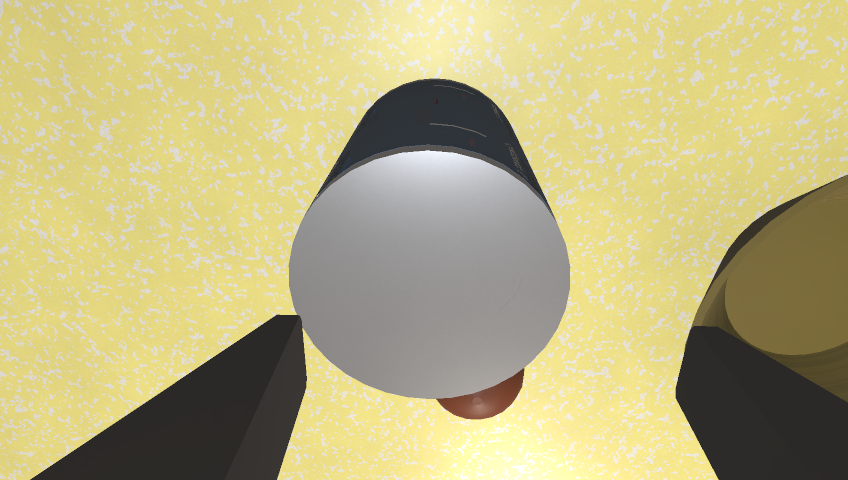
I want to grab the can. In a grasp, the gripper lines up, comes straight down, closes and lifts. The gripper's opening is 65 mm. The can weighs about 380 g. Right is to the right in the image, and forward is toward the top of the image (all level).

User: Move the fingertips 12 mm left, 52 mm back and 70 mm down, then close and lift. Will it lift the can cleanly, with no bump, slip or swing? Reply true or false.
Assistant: false

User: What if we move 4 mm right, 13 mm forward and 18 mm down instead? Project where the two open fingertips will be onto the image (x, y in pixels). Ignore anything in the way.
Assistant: [342, 240] and [681, 248]

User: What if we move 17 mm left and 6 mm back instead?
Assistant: [210, 374] and [576, 385]
